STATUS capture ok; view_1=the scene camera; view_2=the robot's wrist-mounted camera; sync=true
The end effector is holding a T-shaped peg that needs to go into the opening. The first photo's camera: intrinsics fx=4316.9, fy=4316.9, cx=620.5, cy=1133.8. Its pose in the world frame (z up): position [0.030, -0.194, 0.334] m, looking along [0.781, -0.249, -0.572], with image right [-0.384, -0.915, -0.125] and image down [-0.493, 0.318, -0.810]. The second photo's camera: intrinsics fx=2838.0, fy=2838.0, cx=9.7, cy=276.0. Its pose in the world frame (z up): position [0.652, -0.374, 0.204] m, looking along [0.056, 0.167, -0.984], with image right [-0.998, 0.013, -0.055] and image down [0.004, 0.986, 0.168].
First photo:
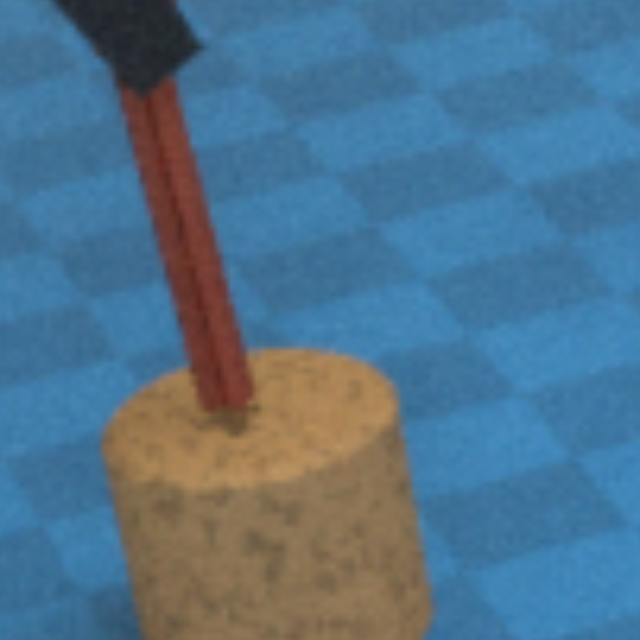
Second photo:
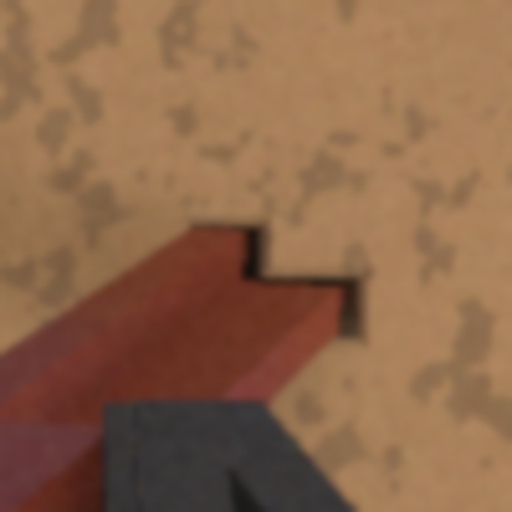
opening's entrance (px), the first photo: (233, 421)
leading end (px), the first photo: (233, 407)
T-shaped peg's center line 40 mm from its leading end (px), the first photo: (168, 158)
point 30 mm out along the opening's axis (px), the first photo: (199, 246)
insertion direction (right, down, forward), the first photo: [0.13, 0.81, 0.57]
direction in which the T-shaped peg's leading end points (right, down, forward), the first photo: [0.22, 0.90, 0.37]
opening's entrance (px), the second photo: (275, 309)
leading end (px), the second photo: (265, 304)
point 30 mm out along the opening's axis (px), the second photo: (298, 421)
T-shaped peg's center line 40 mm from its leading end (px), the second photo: (78, 466)
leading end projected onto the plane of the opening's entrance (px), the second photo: (264, 297)
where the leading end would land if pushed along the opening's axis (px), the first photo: (236, 419)
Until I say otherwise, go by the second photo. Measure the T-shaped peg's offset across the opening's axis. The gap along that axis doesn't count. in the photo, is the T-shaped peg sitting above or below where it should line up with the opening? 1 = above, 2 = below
1
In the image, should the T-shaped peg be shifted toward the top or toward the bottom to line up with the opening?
Toward the bottom
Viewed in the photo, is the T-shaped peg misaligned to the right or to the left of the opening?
Left
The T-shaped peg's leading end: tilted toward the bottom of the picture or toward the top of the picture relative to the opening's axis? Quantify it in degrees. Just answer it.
up, 1°
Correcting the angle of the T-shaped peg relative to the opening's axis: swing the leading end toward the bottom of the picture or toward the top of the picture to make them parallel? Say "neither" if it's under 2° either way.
neither
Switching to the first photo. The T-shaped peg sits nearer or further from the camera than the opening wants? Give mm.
Further, 0.8 mm.
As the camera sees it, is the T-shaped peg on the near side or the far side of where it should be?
the far side
